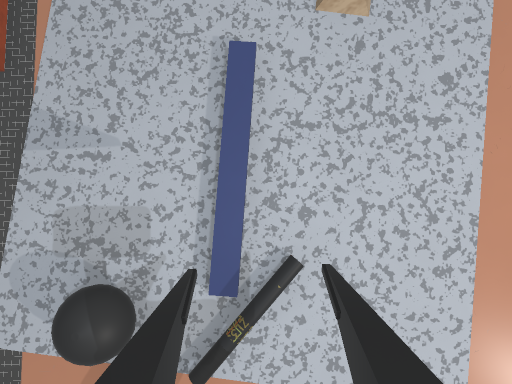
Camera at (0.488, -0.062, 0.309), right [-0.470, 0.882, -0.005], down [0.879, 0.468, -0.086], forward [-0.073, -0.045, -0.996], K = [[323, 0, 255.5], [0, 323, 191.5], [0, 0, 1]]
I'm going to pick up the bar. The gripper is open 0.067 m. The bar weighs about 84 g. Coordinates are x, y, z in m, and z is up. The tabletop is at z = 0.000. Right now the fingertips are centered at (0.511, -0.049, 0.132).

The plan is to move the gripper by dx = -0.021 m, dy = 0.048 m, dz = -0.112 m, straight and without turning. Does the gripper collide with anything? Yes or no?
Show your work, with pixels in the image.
Path of the gripper's tip: (259, 269) to (318, 254)
Height above the table: 0.132 m to 0.021 m
Nothing is in the way.
Answer: No

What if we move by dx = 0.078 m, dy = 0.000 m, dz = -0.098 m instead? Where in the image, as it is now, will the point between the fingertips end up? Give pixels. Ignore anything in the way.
(214, 336)

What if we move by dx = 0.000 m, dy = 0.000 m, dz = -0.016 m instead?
(259, 265)
